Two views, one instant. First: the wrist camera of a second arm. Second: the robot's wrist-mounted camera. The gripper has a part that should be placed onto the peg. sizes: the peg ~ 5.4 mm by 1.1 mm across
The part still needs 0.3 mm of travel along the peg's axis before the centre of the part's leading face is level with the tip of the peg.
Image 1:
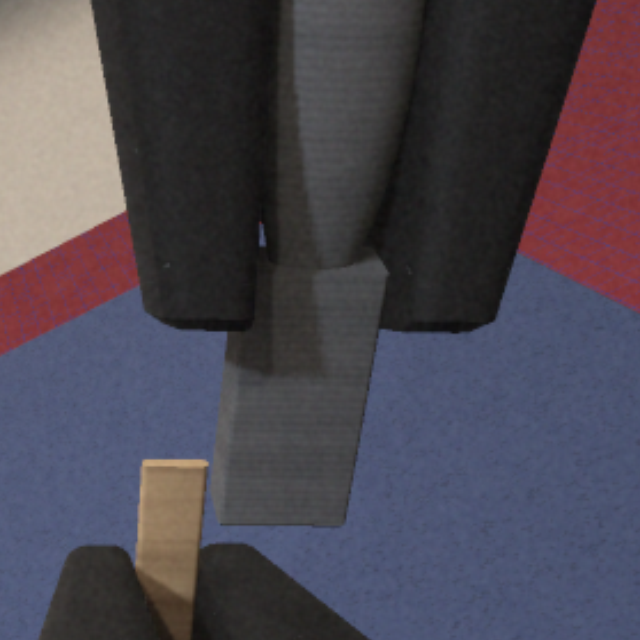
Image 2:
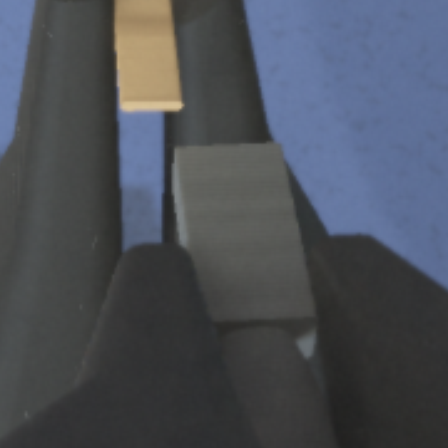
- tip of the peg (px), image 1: (175, 463)
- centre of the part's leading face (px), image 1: (275, 509)
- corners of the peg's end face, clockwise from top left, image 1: (142, 459), (207, 459), (208, 467), (142, 466)
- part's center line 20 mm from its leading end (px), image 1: (310, 265)
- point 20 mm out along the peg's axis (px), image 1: (192, 233)
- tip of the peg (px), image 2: (151, 106)
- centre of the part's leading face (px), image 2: (226, 163)
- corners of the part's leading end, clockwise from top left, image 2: (174, 144), (281, 139), (276, 181), (172, 185)
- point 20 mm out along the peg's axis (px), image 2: (167, 286)
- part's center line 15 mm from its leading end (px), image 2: (247, 289)
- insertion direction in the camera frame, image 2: [-0.01, -0.76, 0.65]
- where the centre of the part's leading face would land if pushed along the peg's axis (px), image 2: (225, 160)
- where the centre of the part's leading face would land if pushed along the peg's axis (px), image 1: (275, 512)

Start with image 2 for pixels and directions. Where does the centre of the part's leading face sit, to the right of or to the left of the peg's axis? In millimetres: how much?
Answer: 5.9 mm right

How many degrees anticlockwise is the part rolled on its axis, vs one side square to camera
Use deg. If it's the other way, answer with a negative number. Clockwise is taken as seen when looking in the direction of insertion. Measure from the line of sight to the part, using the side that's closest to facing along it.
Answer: -10.3

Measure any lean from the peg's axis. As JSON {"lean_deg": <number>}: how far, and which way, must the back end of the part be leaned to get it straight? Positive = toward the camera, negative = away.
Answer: {"lean_deg": -1.8}

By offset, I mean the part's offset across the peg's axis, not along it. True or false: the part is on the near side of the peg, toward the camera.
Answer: False

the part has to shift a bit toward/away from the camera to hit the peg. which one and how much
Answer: toward, 8.1 mm

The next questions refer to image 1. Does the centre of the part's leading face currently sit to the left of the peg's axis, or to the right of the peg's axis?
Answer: right

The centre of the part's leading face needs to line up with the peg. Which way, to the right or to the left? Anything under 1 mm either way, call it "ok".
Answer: left
